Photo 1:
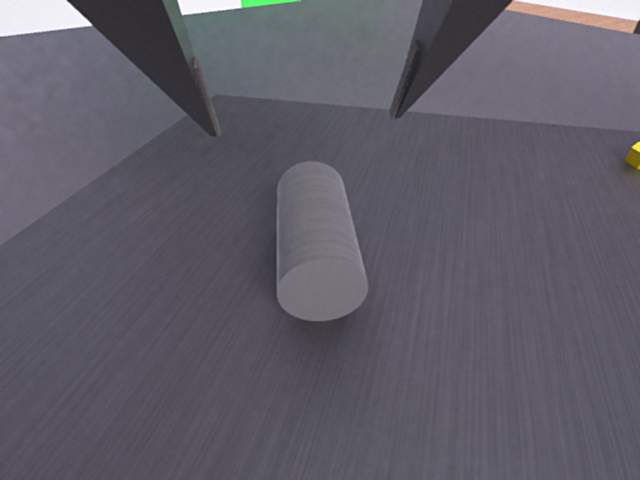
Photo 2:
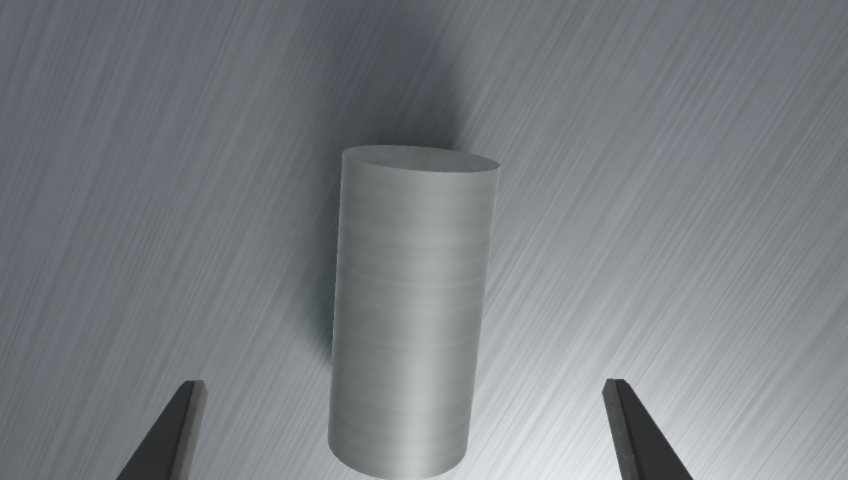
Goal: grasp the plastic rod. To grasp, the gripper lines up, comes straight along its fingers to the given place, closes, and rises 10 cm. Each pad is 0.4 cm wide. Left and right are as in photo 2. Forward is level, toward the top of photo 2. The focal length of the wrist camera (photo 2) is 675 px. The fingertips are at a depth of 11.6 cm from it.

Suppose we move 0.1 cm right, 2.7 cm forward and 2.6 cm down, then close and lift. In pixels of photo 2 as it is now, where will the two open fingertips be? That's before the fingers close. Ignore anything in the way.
[238, 196] and [582, 197]

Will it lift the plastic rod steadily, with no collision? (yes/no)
no
